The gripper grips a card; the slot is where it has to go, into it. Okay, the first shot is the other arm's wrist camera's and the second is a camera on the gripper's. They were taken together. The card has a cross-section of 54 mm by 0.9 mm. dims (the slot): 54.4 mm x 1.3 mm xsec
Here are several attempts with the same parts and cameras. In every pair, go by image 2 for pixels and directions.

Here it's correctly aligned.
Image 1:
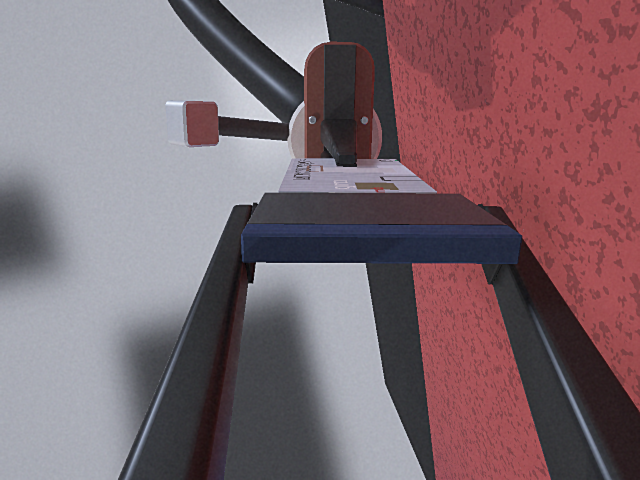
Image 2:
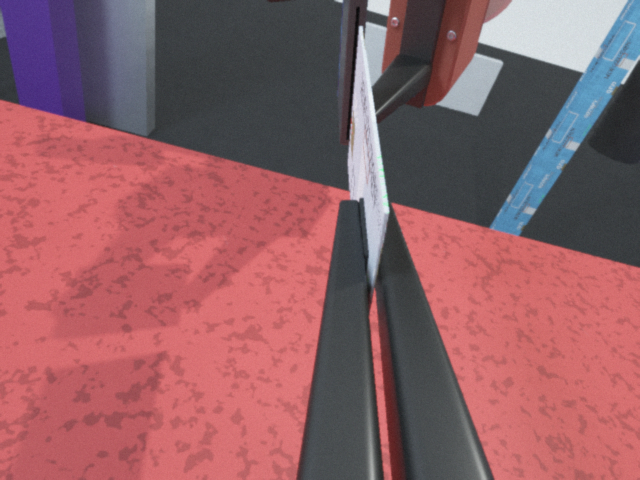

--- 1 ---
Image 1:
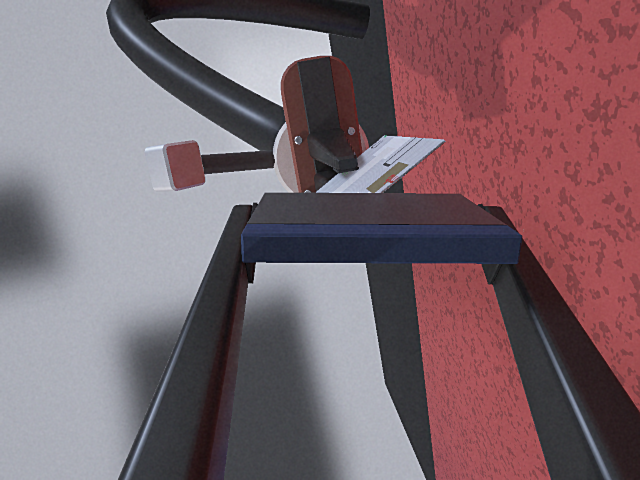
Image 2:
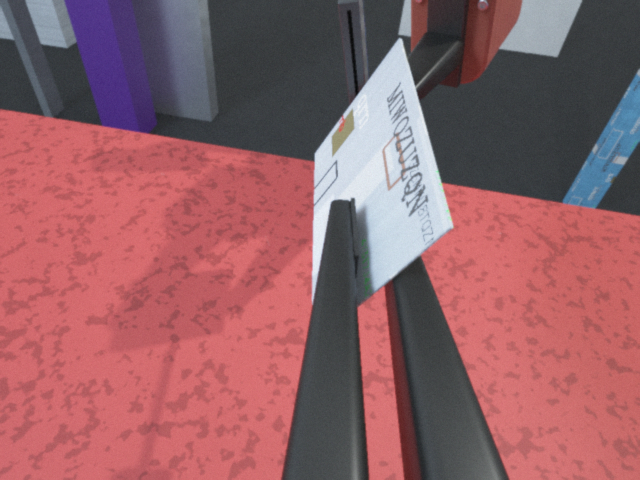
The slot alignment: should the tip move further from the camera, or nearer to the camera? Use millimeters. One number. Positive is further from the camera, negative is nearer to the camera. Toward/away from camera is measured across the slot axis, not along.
-5
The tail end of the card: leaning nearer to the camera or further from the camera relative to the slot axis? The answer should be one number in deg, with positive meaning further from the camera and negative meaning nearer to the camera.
-4.4
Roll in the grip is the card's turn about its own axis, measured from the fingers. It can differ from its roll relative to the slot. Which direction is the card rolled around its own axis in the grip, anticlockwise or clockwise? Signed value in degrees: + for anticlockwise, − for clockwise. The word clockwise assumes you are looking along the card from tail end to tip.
-29.9

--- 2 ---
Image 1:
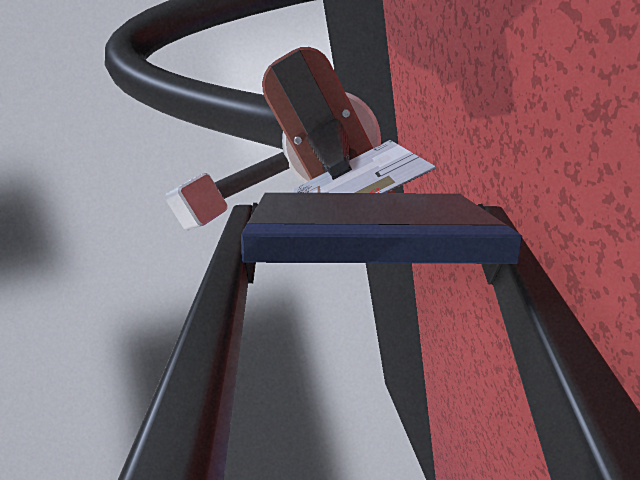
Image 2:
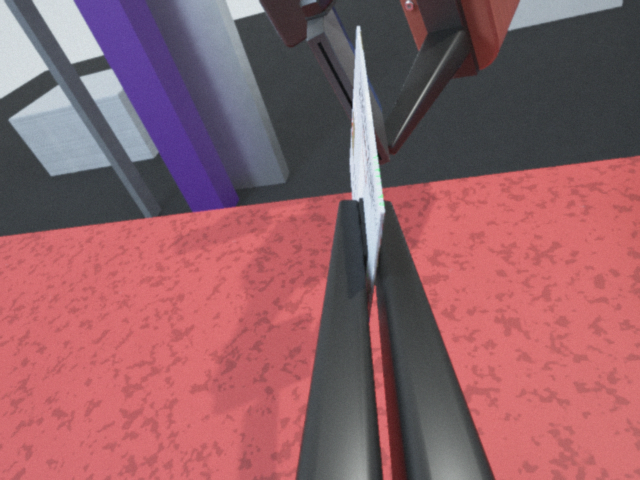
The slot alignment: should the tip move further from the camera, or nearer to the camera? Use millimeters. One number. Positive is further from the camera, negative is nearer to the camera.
+3
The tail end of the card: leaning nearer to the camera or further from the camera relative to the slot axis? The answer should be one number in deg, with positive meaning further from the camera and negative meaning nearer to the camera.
-0.2
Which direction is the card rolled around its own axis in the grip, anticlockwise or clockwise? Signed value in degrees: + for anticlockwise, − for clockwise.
+1.8

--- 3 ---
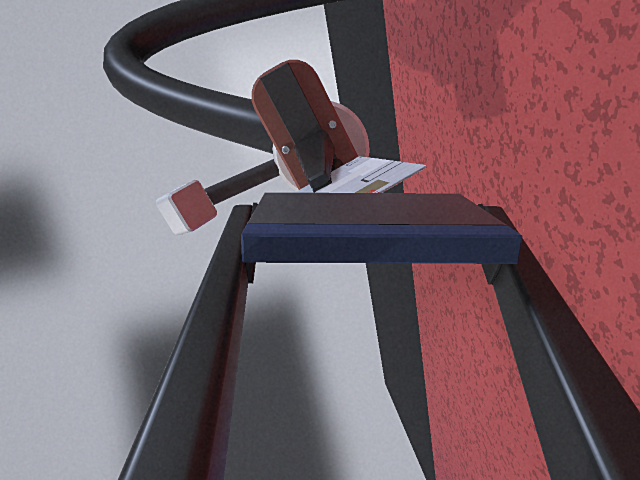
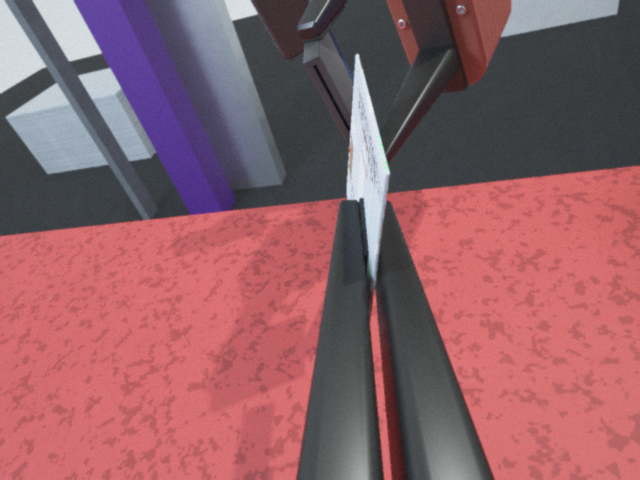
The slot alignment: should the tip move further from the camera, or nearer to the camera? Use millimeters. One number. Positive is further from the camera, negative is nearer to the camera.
+2
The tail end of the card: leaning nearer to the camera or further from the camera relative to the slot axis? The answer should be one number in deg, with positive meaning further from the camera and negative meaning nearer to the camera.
-10.6
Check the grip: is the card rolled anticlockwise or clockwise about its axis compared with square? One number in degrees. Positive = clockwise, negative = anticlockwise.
0.0
